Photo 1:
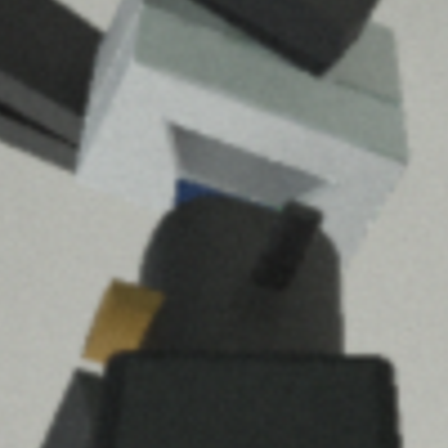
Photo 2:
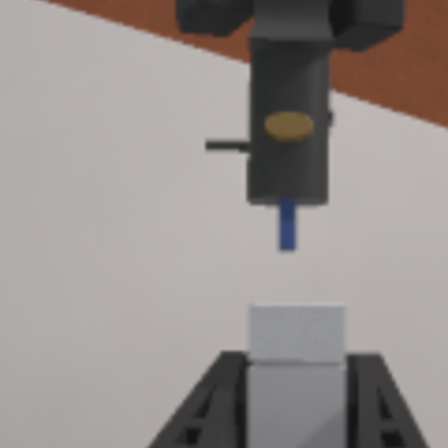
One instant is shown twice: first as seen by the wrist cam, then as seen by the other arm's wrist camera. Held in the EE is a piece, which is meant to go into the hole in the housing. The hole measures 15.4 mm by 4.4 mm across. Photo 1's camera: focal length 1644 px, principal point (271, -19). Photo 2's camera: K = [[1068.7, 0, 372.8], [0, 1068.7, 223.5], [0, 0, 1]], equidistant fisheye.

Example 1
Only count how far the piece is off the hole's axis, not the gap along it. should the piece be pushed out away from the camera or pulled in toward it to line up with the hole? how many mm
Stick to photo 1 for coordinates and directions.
pushed out away from the camera, 2 mm
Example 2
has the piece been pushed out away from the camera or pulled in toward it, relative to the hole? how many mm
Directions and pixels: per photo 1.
pulled in toward the camera, 2 mm
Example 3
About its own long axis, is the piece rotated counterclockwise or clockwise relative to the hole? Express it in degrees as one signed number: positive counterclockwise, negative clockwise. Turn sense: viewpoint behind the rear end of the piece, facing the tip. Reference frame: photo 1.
2.4
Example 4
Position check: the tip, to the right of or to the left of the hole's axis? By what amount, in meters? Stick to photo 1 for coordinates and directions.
0.000 m
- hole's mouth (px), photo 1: (241, 173)
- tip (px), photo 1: (242, 212)
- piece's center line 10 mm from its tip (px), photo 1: (239, 291)
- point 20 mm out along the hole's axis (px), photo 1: (236, 326)
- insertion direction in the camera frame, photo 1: [0.00, -0.48, 0.88]
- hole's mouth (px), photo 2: (300, 303)
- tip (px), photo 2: (287, 249)
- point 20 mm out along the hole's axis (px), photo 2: (301, 176)
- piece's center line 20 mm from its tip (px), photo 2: (288, 122)
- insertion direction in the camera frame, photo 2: [-0.01, 1.00, -0.09]
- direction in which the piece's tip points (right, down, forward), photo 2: [-0.01, 1.00, -0.09]
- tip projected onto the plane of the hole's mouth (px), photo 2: (286, 303)
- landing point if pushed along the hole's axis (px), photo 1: (243, 152)
